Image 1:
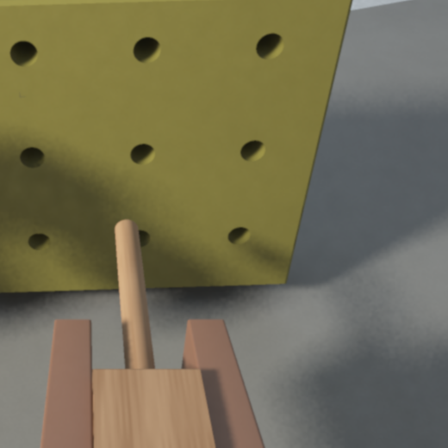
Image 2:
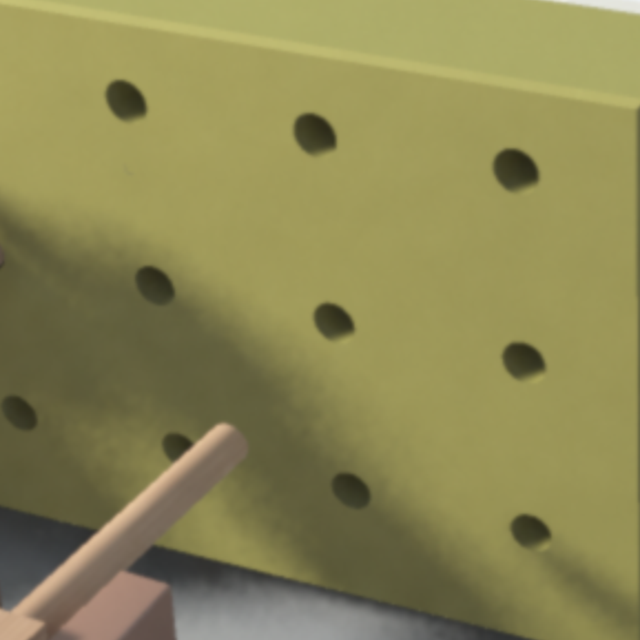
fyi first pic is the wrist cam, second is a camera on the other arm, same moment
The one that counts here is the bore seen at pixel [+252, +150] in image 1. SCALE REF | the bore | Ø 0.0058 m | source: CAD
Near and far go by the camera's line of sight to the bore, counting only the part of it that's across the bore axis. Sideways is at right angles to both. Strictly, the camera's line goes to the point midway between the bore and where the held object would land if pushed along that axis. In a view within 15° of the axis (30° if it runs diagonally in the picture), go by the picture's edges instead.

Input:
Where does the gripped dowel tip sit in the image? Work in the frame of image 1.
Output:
[126, 229]
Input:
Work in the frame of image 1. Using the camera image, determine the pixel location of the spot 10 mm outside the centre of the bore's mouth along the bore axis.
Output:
[263, 174]
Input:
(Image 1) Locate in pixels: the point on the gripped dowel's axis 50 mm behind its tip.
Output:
[144, 417]
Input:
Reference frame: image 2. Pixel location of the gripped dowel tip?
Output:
[229, 442]
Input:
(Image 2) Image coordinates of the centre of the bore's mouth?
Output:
[523, 362]
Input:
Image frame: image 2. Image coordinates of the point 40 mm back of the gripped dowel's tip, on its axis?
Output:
[31, 625]
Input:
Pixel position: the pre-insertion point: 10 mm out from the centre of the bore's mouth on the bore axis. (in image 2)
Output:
[489, 405]
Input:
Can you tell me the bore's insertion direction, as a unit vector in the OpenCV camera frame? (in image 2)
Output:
[0.36, -0.54, 0.76]
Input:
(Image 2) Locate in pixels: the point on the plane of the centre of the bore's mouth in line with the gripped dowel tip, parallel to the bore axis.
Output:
[303, 364]
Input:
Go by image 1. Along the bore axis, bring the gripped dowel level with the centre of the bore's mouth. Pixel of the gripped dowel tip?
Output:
[120, 180]
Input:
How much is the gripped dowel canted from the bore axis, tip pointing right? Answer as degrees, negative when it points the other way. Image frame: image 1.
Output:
0
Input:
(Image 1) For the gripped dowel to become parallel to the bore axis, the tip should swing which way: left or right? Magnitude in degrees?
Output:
0°
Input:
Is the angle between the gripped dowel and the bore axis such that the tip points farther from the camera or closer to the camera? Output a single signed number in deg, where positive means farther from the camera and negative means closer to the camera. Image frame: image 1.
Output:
+3
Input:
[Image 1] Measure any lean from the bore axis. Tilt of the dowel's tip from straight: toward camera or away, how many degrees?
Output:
Away, 3°
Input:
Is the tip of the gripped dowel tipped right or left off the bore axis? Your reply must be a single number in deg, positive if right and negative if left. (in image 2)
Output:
+3
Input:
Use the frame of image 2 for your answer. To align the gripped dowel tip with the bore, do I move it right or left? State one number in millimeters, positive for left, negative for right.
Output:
-20
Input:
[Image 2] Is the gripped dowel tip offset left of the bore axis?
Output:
yes
